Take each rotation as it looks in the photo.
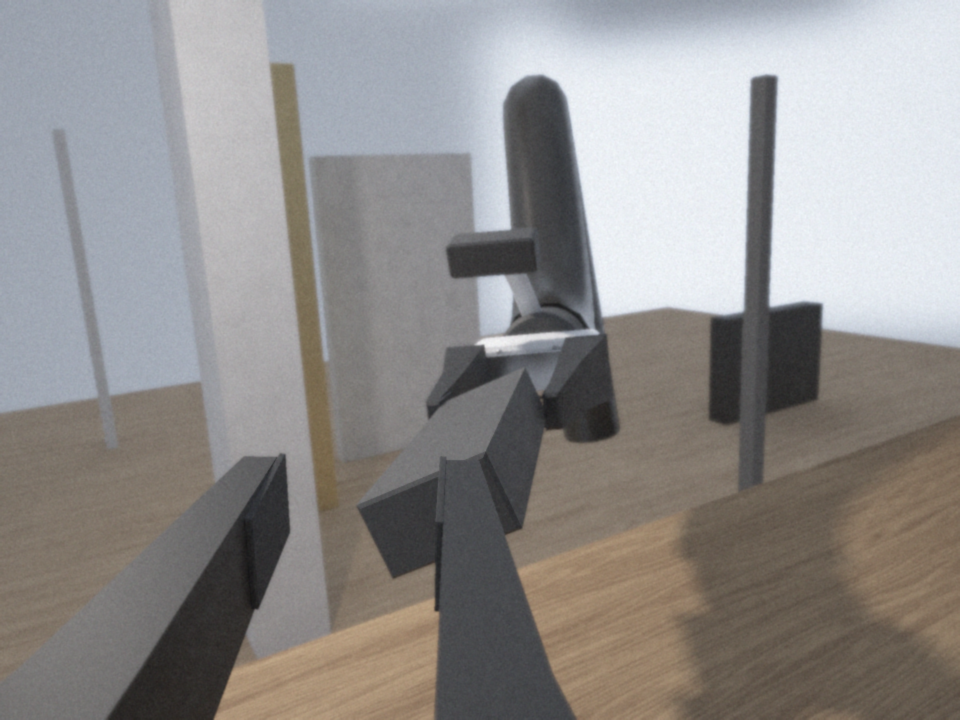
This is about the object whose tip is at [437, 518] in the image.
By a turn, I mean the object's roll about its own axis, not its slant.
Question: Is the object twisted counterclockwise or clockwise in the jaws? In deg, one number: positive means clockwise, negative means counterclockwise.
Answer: -19

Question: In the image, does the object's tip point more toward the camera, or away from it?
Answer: toward

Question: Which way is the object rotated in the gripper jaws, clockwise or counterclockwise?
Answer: counterclockwise
